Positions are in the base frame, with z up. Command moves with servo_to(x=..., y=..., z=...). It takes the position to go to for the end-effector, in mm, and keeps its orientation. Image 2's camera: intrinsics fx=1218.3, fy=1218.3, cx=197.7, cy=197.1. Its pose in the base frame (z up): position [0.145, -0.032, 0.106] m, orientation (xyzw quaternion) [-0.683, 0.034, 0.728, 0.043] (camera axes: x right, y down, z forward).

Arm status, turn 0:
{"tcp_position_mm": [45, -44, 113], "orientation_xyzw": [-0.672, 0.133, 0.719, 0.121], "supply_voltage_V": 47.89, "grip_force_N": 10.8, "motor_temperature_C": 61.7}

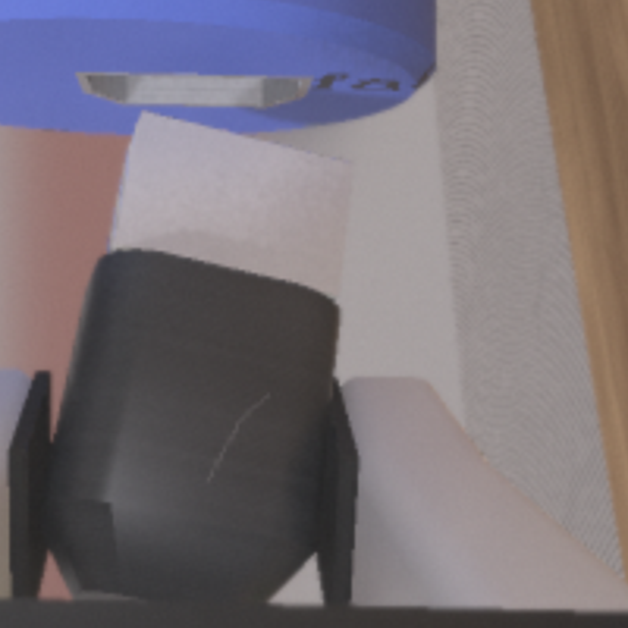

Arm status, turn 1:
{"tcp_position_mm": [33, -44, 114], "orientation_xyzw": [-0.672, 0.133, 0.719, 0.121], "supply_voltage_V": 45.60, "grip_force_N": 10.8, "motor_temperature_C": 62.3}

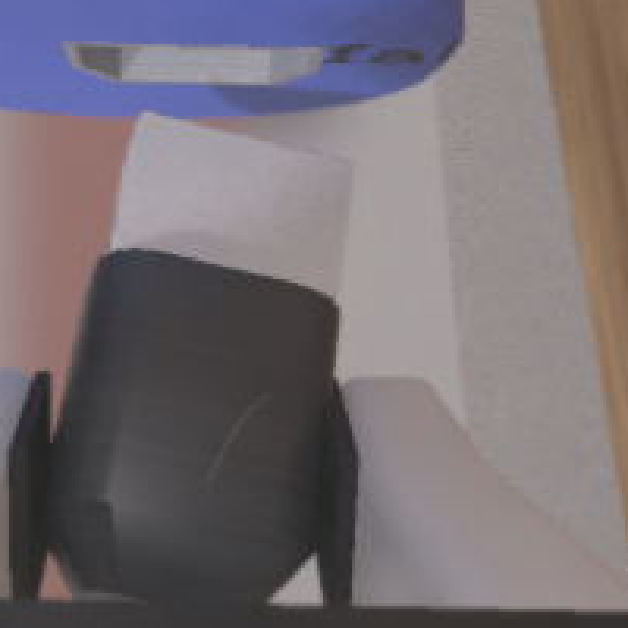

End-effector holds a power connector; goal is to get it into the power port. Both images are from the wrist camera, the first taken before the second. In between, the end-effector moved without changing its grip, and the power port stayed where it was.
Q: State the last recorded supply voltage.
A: 45.60 V

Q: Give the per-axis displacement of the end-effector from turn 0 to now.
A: [-12, 0, 1]
